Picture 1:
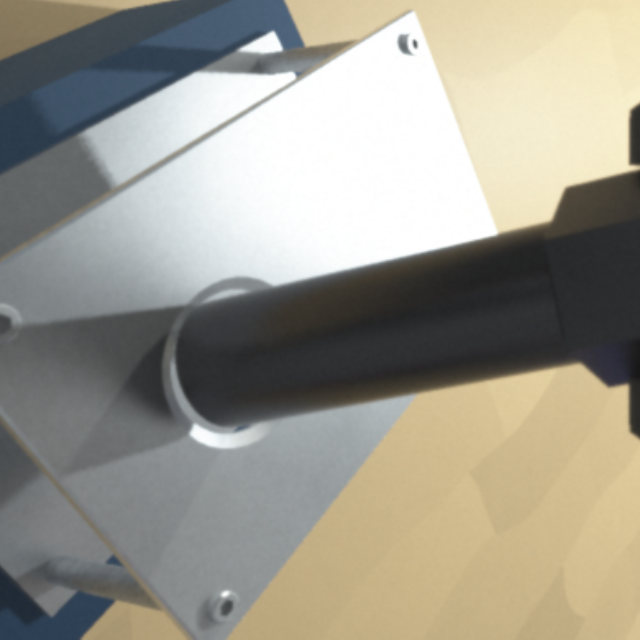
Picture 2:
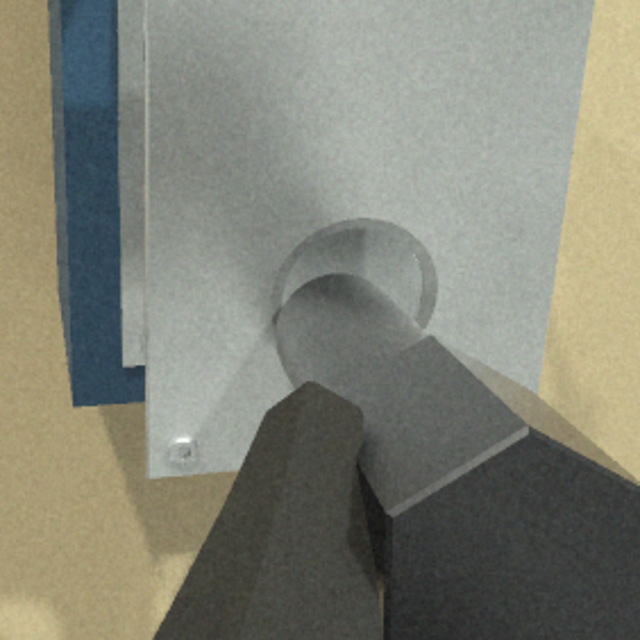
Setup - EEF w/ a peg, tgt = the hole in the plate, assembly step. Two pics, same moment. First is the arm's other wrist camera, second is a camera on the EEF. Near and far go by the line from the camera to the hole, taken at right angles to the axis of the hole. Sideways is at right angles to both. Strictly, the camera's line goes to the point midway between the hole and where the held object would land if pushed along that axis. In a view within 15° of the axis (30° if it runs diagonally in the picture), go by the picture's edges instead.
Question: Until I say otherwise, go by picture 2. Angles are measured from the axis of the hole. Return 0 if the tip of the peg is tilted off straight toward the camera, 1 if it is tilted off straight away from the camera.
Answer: 1

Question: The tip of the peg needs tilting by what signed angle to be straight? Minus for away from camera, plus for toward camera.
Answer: +14.0°

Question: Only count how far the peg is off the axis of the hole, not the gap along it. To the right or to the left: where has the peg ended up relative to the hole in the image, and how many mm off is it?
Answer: To the left, 5 mm

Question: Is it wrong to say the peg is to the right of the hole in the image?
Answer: Yes

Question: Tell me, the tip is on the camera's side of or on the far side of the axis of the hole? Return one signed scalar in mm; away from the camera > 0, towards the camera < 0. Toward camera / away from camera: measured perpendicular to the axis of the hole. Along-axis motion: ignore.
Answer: 2

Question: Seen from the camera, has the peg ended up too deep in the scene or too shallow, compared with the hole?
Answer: Too deep
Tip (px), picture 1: (219, 364)
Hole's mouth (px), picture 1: (241, 361)
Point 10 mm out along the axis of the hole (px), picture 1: (288, 364)
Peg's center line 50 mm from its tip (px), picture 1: (520, 301)
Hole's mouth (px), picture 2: (355, 298)
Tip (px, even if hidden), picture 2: (336, 332)
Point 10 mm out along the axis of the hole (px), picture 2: (373, 326)
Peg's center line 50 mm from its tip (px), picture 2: (408, 428)
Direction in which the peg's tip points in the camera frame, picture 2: [-0.25, -0.20, 0.95]
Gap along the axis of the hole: 2 mm
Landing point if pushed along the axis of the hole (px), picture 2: (332, 326)
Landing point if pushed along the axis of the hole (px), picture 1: (209, 364)

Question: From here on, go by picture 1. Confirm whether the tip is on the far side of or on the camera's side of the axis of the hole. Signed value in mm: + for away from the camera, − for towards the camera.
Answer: -6

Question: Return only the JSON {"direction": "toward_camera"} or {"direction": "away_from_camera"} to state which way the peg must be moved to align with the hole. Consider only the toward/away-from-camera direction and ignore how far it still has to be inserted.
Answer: {"direction": "away_from_camera"}
